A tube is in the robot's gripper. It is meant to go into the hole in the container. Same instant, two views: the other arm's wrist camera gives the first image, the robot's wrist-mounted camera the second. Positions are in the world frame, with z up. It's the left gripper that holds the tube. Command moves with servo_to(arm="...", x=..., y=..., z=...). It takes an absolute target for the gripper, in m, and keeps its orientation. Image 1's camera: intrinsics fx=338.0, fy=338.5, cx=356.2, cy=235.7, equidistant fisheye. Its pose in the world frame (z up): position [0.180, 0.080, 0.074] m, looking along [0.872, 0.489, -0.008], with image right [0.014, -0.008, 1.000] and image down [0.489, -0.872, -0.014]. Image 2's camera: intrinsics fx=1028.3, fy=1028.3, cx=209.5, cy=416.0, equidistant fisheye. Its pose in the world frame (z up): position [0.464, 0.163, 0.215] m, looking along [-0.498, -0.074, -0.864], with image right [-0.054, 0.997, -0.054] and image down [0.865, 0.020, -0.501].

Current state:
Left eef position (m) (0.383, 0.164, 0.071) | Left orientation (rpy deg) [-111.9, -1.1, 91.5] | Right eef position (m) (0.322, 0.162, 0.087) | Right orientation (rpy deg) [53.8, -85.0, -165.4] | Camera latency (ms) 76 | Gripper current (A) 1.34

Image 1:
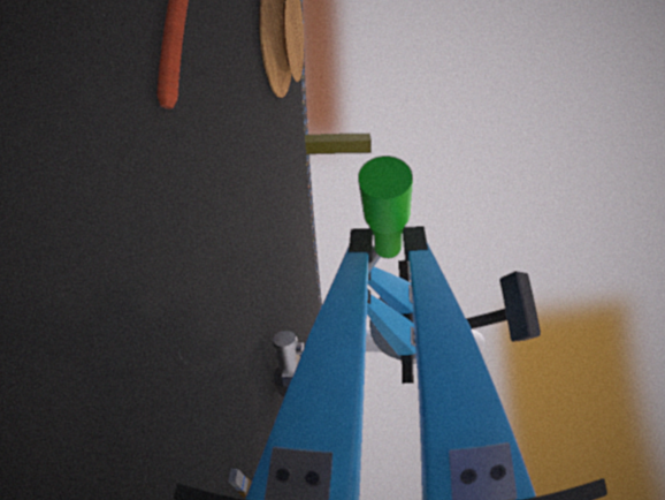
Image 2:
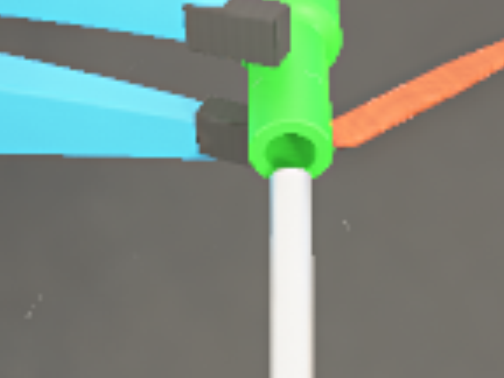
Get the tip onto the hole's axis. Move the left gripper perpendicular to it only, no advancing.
servo_to(arm="left", x=0.383, y=0.164, z=0.076)
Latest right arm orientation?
[53.8, -85.0, -165.4]
